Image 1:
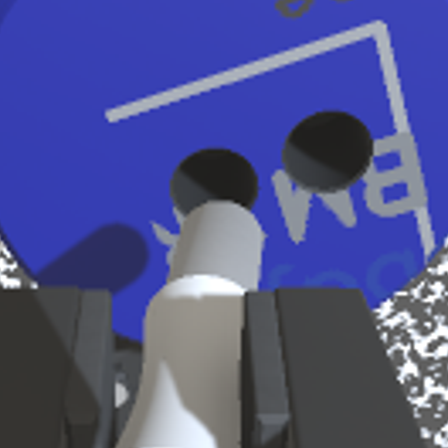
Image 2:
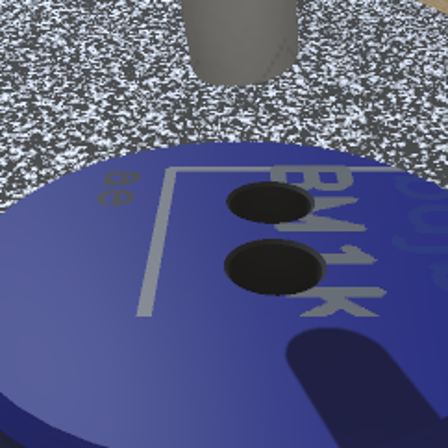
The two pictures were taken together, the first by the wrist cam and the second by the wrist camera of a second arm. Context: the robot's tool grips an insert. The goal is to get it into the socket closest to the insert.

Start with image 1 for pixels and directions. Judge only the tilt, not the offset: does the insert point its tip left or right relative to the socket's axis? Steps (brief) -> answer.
Tip at (221, 237)
30 mm back along its center line: (189, 404)
If it were straight, that would be at (233, 428)
The difference has a component of 42.4 px left
At about 12.38 px/mm, that's 42.4 / 12.38 = 3.4 mm
Its rear end leans asin(3.4 / 30) = 7° that way, so its tip points right
Final answer: Right
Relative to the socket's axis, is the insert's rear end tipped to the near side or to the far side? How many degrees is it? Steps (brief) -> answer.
If it were straight, the insert would be seen about 31° from end-on
It's seen about 27° from end-on
Its rear end leans 31 - 27 = 4° to the near side, so its tip points to the far side
Final answer: Near side, 4 degrees
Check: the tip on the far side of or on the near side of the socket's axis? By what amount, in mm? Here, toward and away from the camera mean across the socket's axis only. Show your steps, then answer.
Image 1: tip at (221, 237), socket at (214, 188)
Image 2: tip at (244, 63), socket at (275, 265)
Let g be the gap along the axis, d the offset away from image 1's camera, and s the offset to the right in image 1
s ≈ 0.5 mm
In image 1 it looks 5.1 mm out along the axis: 0.47 g + 0.88 d = 5.1
In image 2 it looks 15.6 mm out along the axis: 0.85 g - 0.1 d + 0.51 s = 15.6
Solving: g = 17.6 mm, d = -3.6 mm
Final answer: Near side, 3.6 mm
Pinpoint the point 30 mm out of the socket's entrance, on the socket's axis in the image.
(222, 335)
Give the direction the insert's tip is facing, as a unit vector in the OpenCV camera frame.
[0.11, -0.55, 0.83]
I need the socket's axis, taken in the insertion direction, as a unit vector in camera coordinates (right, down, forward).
[-0.01, -0.62, 0.79]
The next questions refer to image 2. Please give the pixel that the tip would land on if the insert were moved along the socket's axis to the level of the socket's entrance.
(243, 258)
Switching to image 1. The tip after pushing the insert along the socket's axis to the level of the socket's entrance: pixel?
(216, 161)
